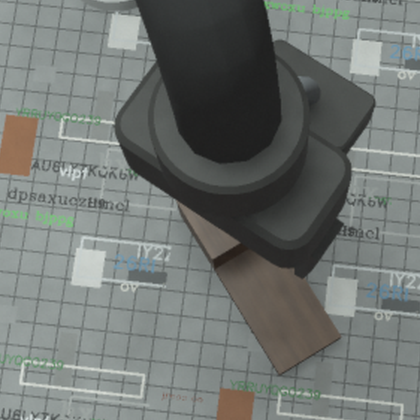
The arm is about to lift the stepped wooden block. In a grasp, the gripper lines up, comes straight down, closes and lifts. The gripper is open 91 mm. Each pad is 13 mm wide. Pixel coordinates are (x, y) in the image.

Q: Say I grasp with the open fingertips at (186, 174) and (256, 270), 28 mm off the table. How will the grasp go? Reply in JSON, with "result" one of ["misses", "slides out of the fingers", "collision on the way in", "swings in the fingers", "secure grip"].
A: {"result": "secure grip"}
